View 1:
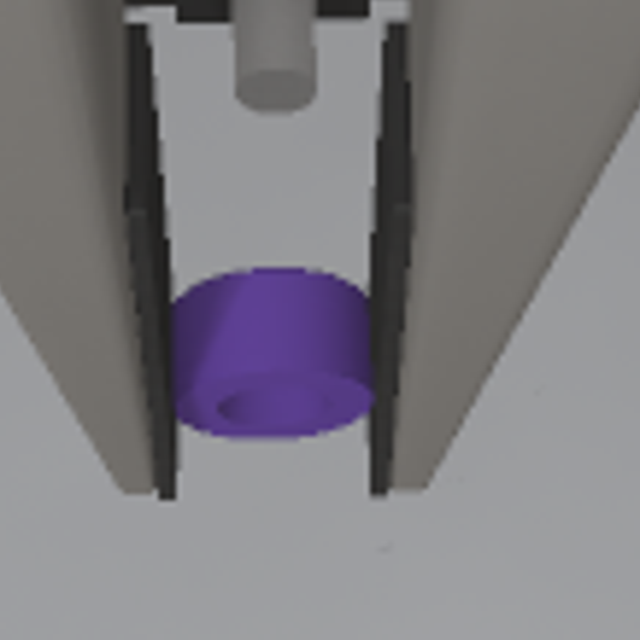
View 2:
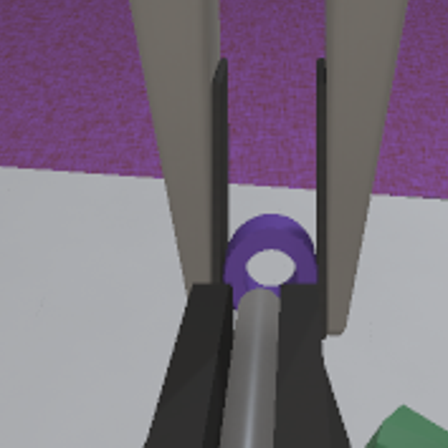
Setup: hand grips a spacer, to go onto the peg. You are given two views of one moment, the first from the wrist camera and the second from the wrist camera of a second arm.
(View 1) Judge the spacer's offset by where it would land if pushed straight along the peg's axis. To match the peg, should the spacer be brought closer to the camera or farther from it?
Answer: Closer
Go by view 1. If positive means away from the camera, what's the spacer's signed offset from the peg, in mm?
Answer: +3.0 mm
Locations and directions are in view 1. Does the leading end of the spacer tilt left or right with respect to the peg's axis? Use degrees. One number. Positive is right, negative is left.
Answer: -1
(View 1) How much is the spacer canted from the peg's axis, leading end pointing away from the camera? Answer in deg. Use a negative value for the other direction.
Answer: -5
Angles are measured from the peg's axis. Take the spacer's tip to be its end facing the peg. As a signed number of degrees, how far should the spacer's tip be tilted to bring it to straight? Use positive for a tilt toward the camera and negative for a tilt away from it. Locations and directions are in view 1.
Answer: -5°
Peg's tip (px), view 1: (275, 92)
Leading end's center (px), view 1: (269, 306)
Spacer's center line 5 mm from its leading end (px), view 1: (272, 365)
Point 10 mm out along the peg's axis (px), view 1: (279, 201)
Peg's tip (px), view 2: (260, 310)
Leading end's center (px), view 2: (270, 277)
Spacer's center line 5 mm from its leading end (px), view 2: (270, 266)
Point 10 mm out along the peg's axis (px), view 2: (262, 279)
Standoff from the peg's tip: 17.6 mm
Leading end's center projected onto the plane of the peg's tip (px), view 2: (267, 331)
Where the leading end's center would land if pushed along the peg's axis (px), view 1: (263, 112)
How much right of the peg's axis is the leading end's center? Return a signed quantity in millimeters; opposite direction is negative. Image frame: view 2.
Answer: +1.2
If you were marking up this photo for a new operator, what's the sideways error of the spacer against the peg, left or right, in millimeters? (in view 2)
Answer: Right, 1.2 mm
